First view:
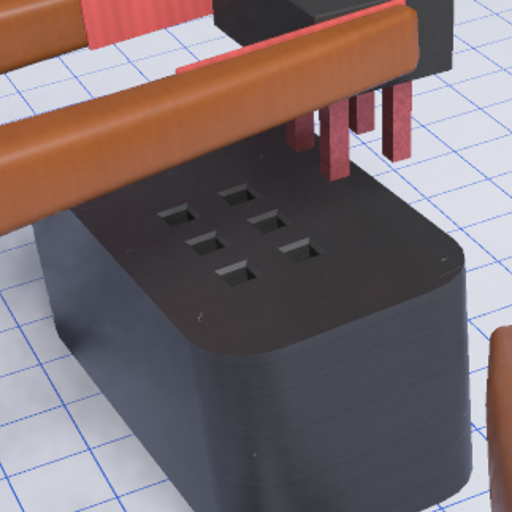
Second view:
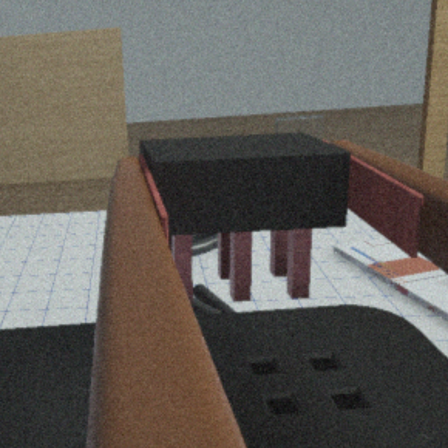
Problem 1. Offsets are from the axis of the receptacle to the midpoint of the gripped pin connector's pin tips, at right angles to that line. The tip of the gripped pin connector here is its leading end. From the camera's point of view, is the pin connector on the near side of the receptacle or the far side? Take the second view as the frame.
The far side.
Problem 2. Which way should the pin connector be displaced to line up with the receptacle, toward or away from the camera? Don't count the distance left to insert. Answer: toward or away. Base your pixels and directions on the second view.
toward
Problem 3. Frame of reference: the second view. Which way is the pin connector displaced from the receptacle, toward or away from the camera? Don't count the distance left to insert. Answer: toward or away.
away
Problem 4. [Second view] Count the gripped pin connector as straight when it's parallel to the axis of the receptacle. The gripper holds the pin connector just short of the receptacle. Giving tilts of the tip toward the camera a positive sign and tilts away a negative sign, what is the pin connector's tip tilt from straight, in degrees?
+4°
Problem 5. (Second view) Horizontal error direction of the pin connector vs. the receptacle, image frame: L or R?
L
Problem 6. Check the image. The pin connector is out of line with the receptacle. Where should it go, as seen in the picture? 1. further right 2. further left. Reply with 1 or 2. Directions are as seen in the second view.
1
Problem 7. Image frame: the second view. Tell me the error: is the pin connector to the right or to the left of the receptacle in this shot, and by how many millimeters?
To the left, 8 millimeters
